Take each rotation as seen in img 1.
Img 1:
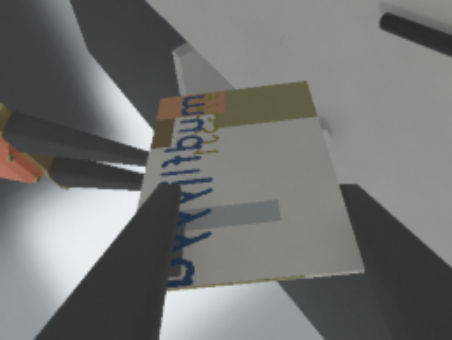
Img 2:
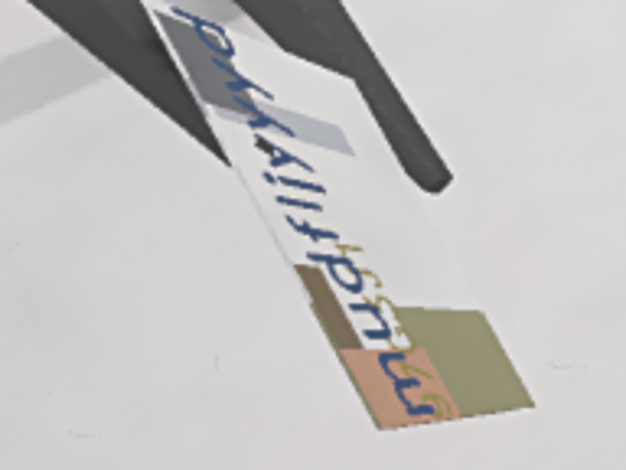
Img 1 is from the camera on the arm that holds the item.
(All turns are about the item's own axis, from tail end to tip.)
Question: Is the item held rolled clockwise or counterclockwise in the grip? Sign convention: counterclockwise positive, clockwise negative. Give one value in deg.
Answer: 8
